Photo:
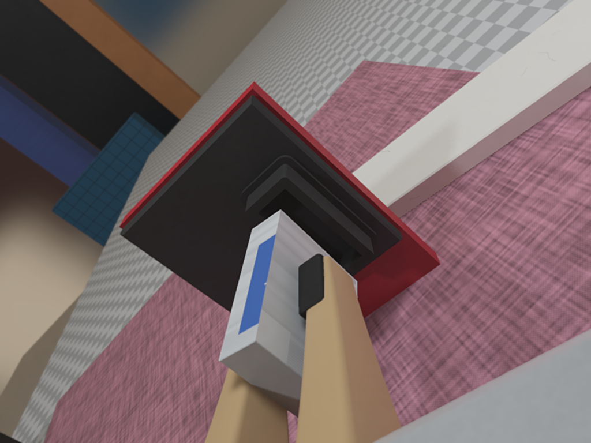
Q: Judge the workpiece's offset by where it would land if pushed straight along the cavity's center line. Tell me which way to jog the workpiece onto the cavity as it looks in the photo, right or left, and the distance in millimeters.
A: Right, 1.6 millimeters
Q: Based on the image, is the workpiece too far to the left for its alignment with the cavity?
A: Yes
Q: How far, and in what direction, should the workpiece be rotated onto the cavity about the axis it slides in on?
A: 3.5 degrees counterclockwise
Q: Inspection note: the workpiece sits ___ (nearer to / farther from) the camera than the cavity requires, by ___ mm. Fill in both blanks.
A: Nearer to, 1.0 mm
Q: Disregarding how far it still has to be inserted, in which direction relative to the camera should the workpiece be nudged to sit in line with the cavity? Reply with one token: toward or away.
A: away
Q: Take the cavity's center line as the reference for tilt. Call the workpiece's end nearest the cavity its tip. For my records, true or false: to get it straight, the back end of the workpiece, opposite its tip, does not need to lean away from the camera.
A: True
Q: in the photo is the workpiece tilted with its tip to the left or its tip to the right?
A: right
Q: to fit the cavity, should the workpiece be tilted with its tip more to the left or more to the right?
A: left
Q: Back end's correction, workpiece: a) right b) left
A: a
